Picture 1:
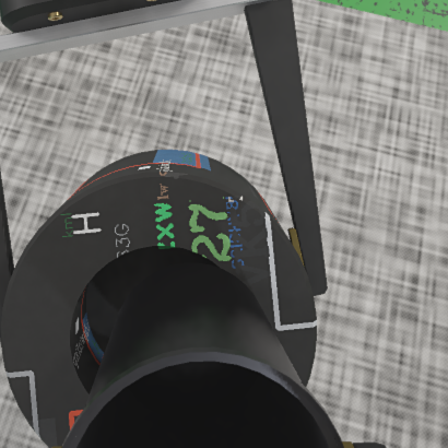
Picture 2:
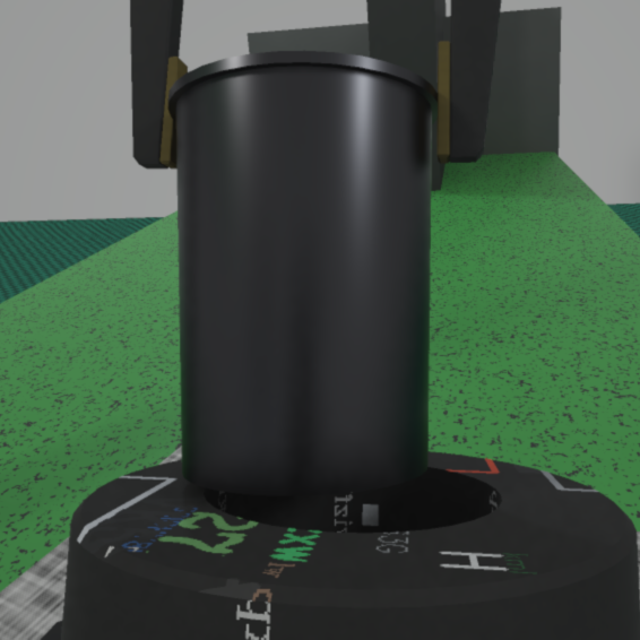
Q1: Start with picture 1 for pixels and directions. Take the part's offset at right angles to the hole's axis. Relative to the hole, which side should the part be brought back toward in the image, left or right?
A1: Left
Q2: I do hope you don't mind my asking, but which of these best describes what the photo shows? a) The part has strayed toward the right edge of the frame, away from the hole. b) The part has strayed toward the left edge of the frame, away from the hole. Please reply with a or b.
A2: a
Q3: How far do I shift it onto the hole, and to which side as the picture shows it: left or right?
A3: 8.9 mm to the left
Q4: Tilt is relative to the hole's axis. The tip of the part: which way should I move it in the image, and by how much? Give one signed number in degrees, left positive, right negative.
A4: -2°
